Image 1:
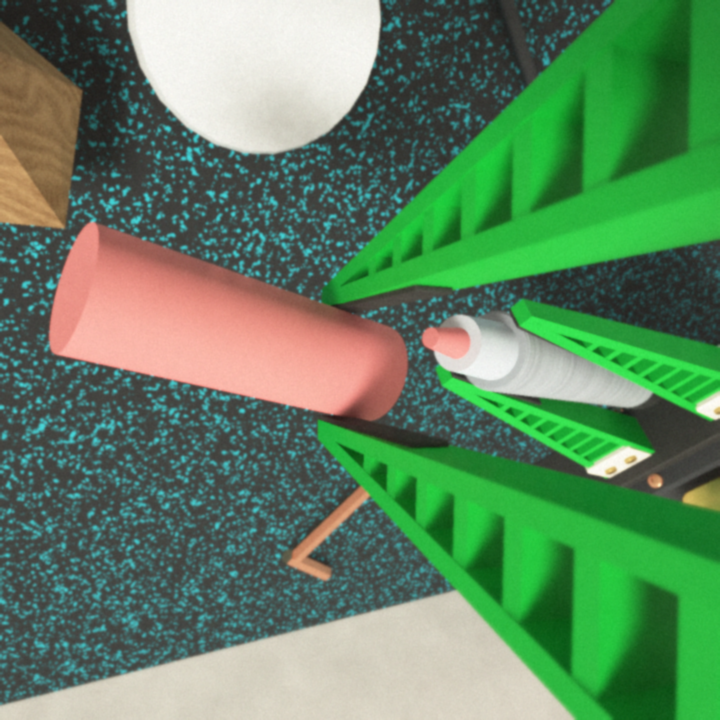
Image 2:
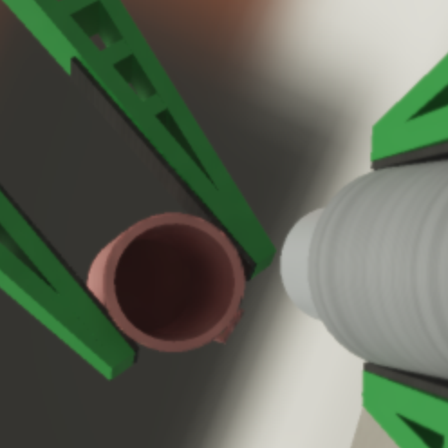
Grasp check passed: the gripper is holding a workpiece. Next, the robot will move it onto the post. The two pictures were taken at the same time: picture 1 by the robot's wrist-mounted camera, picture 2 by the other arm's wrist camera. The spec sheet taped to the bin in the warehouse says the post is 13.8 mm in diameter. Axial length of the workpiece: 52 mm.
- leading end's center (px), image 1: (374, 373)
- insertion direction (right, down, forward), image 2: [0.51, 0.03, -0.86]

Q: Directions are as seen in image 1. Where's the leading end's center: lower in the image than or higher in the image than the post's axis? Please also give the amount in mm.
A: lower, 9 mm

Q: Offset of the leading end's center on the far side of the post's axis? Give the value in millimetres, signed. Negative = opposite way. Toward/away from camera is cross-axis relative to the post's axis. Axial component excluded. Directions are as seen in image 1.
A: -4

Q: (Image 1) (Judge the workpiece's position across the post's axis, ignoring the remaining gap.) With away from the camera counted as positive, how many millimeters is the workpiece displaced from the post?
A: -4 mm
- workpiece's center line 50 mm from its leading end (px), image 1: (87, 291)
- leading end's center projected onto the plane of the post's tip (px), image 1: (437, 381)
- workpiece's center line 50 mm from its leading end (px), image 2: (142, 285)
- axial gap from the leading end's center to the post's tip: 19 mm

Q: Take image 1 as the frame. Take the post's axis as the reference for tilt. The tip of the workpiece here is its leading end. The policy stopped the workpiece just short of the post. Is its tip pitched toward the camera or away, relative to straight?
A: Its tip is pitched toward the camera.

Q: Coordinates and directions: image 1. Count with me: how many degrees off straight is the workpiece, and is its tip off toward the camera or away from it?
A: 8.4 degrees, toward the camera.
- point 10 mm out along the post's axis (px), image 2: (269, 262)

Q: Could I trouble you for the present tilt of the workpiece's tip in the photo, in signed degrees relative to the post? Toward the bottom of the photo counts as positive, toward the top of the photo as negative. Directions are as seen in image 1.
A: +6.2°

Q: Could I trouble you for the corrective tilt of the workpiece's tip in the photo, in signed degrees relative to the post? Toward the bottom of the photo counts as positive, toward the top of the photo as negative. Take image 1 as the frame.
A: -6.2°
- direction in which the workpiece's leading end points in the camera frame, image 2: [0.35, -0.01, -0.94]
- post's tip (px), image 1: (430, 337)
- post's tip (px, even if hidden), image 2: (300, 263)
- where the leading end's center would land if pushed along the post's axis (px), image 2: (225, 287)
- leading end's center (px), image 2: (175, 282)
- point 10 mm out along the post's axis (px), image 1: (399, 331)
